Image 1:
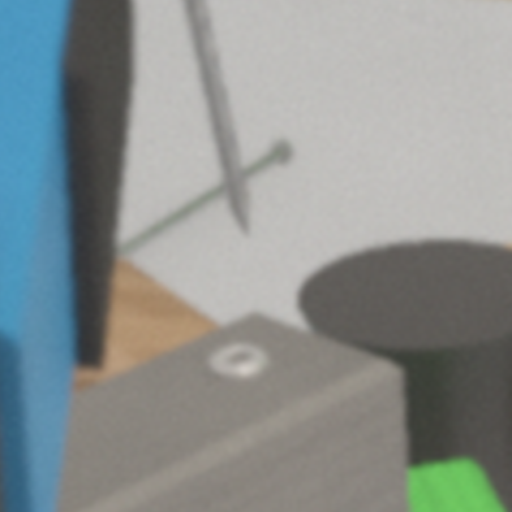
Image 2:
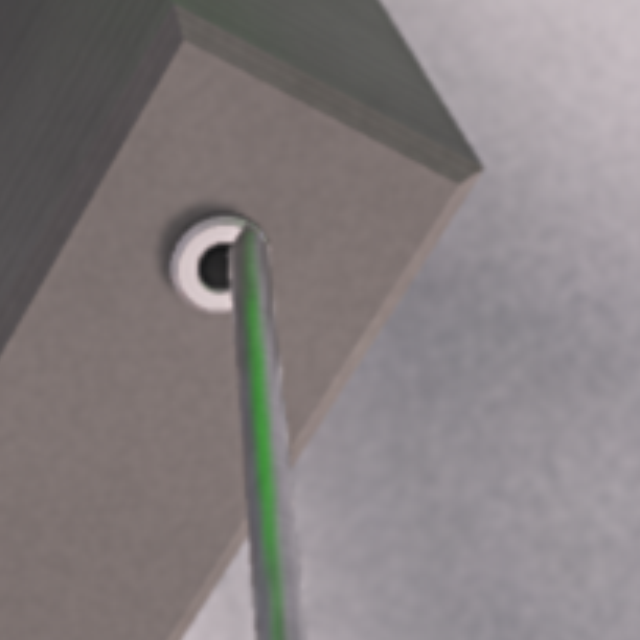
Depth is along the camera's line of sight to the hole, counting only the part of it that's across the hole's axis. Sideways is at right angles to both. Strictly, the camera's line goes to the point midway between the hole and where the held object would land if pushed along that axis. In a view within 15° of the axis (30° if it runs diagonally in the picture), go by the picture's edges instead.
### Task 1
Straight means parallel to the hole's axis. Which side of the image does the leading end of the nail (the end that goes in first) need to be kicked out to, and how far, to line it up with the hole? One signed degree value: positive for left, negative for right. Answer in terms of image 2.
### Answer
8°

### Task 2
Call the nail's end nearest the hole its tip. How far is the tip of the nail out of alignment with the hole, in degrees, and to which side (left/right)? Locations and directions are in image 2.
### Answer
8 degrees, right

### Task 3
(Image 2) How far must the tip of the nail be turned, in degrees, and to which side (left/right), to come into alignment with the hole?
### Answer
8 degrees, left

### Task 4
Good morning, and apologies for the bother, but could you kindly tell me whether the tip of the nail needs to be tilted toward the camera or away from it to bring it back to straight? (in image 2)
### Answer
Away

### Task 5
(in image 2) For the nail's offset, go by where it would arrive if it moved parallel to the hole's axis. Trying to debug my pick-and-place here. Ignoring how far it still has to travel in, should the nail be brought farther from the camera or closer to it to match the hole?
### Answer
Farther

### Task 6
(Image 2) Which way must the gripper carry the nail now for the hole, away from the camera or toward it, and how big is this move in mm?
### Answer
Away from the camera, 5.7 mm.

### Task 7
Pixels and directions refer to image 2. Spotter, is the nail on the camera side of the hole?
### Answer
Yes
